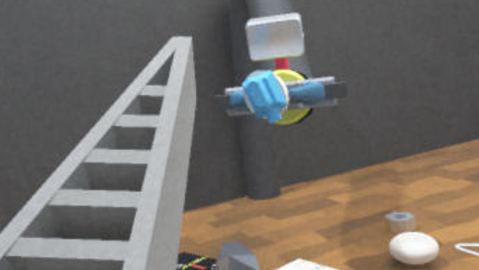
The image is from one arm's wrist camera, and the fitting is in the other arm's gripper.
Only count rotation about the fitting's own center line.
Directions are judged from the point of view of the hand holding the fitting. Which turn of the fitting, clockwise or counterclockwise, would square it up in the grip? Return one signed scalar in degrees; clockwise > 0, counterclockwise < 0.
-19
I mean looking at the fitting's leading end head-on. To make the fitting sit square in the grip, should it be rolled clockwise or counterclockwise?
Clockwise
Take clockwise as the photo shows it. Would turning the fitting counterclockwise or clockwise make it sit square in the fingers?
Clockwise
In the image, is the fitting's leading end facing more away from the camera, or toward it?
Toward
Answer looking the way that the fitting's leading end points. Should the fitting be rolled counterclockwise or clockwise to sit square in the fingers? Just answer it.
Counterclockwise
